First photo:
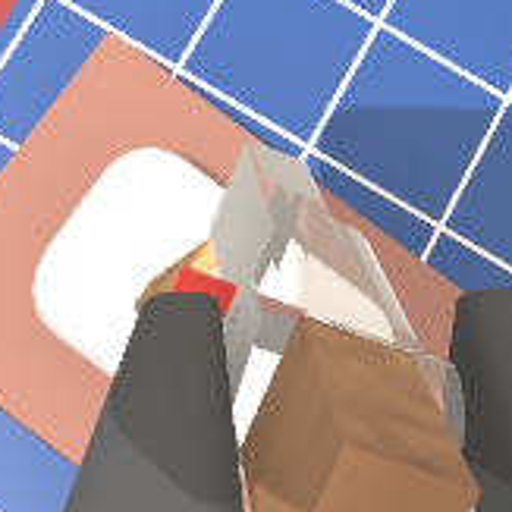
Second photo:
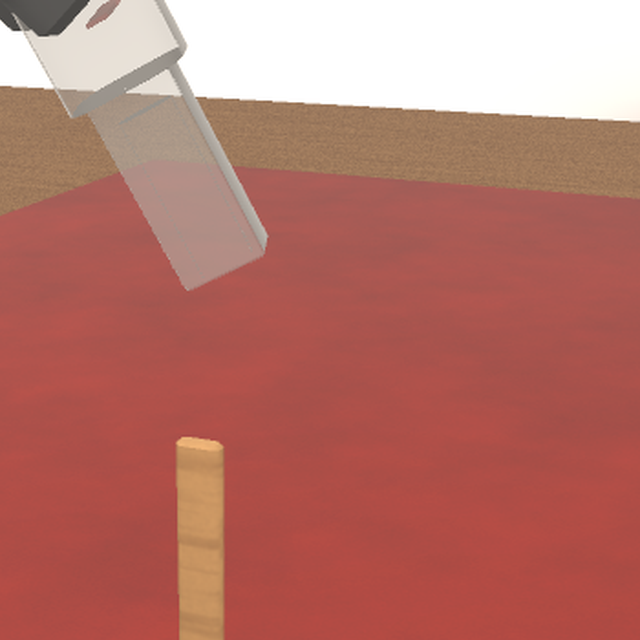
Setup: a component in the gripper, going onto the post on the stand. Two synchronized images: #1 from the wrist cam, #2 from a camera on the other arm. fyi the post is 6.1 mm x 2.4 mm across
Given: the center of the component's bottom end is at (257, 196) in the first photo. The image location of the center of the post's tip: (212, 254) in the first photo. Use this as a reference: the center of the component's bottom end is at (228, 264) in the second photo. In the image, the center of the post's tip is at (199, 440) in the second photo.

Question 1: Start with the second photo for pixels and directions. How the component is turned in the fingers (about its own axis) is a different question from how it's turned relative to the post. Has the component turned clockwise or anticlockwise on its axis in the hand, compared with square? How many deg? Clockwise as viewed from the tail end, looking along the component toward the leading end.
clockwise, 21.7°
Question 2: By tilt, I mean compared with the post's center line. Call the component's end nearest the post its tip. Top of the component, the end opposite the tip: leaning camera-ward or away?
Camera-ward
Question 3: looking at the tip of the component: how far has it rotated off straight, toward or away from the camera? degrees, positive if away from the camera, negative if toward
+2.5°
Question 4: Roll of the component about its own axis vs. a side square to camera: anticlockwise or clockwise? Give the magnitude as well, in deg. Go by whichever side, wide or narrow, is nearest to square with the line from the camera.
clockwise, 14.1°
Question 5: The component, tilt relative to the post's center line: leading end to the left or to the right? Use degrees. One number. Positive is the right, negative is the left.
+27.2
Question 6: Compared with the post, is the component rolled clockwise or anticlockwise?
anticlockwise
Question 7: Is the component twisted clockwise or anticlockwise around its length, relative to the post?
anticlockwise
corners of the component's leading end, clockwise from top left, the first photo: (246, 138), (307, 161), (267, 253), (206, 231)
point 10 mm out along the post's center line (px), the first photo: (227, 244)
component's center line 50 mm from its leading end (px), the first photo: (341, 448)
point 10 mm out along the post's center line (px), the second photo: (198, 362)
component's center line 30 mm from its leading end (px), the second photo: (100, 26)
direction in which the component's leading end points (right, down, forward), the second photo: [0.49, 0.79, 0.37]
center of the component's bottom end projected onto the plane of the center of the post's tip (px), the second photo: (228, 441)
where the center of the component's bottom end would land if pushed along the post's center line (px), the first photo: (221, 223)
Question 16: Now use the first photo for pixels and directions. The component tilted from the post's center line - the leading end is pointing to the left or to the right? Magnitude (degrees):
right, 3.6°
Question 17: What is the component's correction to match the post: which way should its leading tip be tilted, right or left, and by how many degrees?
Left, 3.6 degrees
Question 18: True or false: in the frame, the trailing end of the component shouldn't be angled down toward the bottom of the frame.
True
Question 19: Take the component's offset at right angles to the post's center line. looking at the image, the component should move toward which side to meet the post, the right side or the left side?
the left side
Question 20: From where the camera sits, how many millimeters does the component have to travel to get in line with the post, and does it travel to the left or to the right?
1.0 mm, to the left
